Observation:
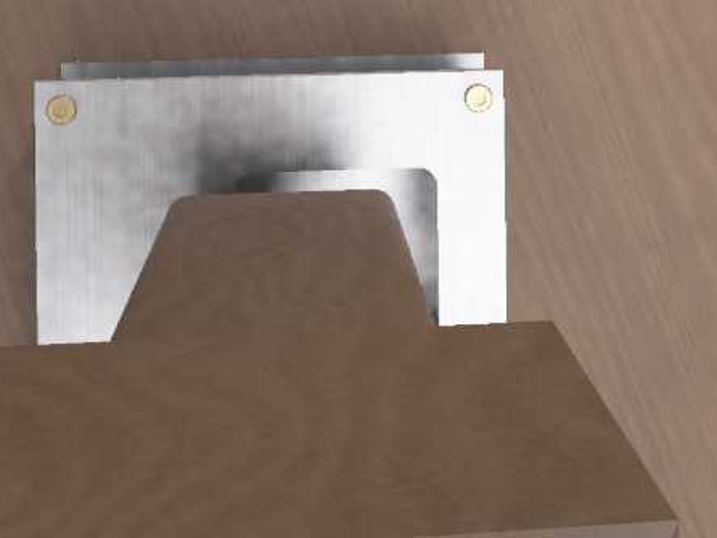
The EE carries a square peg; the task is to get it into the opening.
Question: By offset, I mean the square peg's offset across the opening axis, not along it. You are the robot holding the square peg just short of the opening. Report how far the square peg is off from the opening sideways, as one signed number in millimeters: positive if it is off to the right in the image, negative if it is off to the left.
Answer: -10.1 mm
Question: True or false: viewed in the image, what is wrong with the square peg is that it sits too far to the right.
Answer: False
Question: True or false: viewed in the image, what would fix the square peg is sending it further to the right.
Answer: True
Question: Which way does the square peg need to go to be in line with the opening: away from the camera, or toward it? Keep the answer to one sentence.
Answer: It needs to go away from the camera.
